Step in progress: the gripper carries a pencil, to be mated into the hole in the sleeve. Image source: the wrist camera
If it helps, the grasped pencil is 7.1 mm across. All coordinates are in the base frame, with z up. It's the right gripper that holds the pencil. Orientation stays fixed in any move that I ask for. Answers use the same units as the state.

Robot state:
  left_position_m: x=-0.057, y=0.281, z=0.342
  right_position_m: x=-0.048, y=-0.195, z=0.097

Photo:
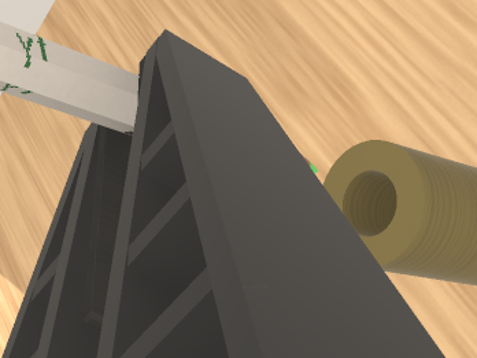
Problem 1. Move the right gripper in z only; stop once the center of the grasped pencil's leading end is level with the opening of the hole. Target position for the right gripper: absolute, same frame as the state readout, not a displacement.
x=-0.048, y=-0.195, z=0.085

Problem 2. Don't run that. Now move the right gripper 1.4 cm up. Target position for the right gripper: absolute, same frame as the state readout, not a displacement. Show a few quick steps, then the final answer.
Now at x=-0.048, y=-0.195, z=0.097
Move by x=0.000, y=0.000, z=0.014
x: -0.048 + 0.000 = -0.048
y: -0.195 + 0.000 = -0.195
z: 0.097 + 0.014 = 0.111
Final answer: x=-0.048, y=-0.195, z=0.111
